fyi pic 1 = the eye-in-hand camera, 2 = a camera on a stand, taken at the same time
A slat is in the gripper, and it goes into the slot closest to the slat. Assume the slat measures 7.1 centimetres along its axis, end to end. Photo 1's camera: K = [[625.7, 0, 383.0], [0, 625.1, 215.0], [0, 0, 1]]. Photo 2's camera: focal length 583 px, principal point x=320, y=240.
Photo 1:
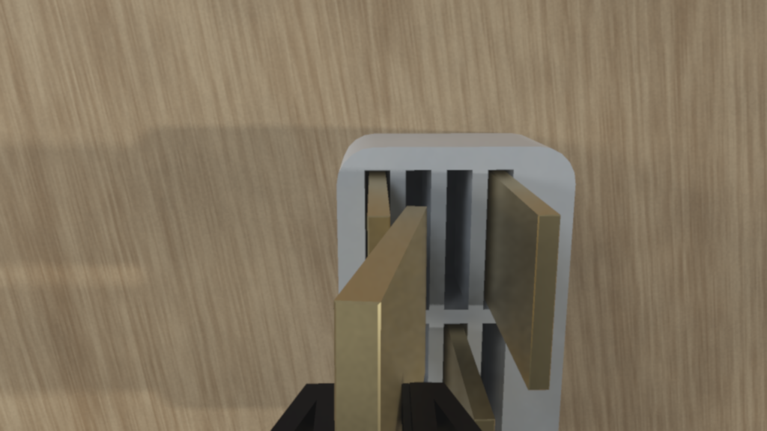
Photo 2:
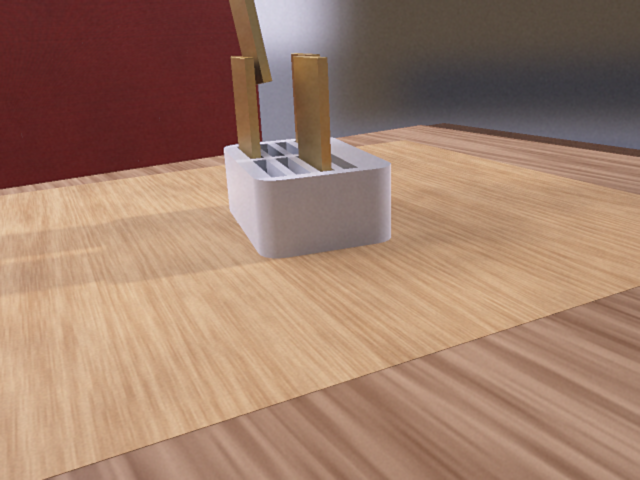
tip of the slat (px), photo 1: x=416, y=290
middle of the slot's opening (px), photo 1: x=417, y=241
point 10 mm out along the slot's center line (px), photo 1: x=420, y=253
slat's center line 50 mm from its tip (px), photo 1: x=386, y=391
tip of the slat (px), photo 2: x=260, y=84
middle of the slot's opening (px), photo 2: x=269, y=149
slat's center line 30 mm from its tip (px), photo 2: x=244, y=15
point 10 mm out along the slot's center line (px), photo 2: x=268, y=128
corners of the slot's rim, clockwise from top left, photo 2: x=255, y=144, x=267, y=143, x=285, y=155, x=272, y=157
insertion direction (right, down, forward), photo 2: [0.04, 0.94, 0.33]
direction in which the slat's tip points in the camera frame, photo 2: [0.21, 0.94, 0.27]
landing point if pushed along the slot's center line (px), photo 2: x=265, y=150
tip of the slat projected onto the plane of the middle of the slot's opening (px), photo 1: x=407, y=246
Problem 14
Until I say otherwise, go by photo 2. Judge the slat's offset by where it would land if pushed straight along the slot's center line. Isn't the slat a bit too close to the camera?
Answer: Yes
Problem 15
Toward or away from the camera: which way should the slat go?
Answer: Away from the camera
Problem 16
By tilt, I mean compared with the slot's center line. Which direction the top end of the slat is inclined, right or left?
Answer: It is inclined to the left.
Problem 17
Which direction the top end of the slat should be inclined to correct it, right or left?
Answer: It should be inclined to the right.
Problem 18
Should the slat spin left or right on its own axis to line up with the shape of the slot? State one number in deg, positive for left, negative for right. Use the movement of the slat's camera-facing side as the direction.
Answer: 0
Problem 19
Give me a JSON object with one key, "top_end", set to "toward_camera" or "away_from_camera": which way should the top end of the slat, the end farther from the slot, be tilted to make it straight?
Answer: {"top_end": "toward_camera"}
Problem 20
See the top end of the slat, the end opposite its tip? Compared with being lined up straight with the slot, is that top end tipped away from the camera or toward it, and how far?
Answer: Away from the camera, 4 degrees.
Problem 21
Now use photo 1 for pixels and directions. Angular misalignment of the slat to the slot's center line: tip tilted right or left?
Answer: right
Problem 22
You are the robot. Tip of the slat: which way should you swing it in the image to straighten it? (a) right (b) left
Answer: b
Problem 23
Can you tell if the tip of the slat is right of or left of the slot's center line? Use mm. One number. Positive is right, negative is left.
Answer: -3
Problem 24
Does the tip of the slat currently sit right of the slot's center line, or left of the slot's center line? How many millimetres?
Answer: left, 3 mm
